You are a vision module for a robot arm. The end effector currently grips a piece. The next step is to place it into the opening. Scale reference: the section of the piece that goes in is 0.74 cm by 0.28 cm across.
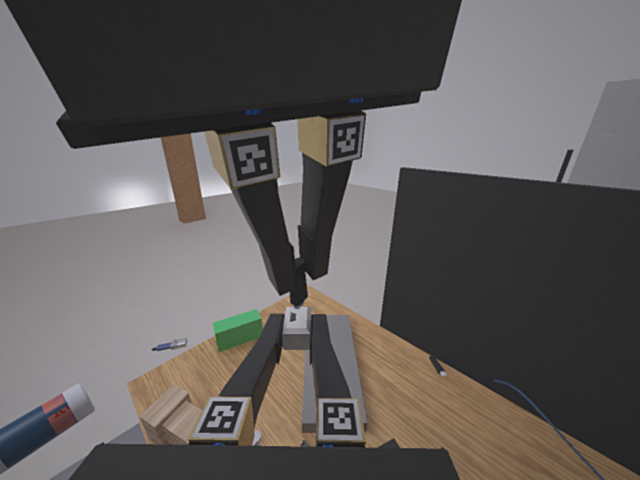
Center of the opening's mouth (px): [293, 317]
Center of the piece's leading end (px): [299, 305]
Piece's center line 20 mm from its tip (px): [298, 283]
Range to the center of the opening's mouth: 16.3 cm
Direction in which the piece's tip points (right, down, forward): [0.00, 0.79, 0.61]
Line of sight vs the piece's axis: 37°
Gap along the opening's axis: 9.1 mm
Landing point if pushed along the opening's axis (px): [300, 316]
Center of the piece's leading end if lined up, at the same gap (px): [292, 305]

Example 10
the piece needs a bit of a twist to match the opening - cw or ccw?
ccw

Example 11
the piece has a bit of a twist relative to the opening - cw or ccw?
cw

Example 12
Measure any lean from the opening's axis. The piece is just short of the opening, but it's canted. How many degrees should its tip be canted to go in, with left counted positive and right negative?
+2°

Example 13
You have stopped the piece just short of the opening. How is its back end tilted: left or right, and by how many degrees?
Left, 2°

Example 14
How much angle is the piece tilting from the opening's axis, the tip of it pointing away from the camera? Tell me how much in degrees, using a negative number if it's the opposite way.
11

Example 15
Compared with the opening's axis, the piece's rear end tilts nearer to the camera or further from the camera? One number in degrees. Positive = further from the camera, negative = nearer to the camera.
-11
